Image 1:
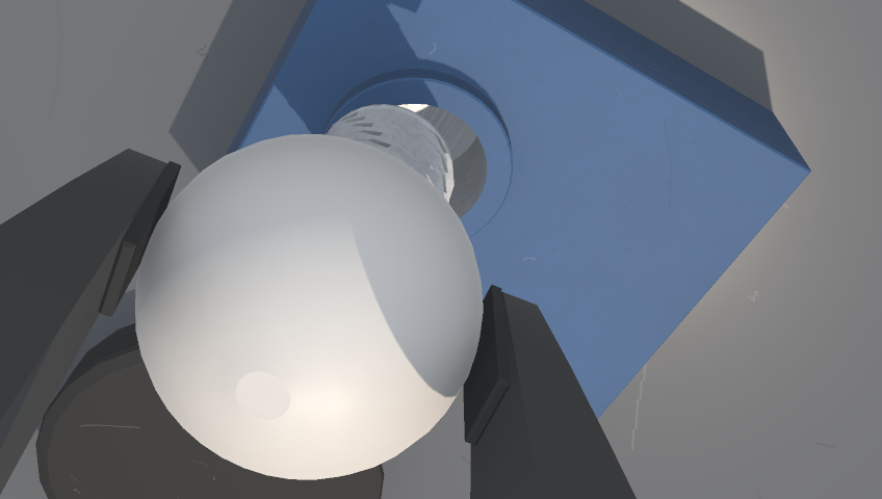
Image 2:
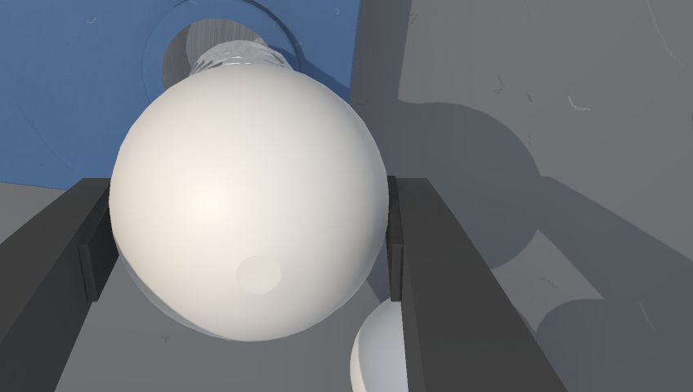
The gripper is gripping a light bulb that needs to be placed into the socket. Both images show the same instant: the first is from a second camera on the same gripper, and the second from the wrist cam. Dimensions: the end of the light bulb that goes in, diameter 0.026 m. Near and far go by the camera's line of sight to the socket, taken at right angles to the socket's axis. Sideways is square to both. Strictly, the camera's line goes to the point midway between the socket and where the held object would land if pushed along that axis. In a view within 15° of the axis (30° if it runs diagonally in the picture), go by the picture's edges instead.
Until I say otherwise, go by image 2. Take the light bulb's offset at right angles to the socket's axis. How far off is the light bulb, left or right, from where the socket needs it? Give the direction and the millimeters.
6.1 mm right

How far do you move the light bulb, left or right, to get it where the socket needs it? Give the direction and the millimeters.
6.1 mm left

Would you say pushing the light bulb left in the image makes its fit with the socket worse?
No

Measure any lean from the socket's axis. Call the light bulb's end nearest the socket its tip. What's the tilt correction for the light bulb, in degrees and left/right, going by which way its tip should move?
11° right

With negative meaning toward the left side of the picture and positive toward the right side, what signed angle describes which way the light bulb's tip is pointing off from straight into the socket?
-11°
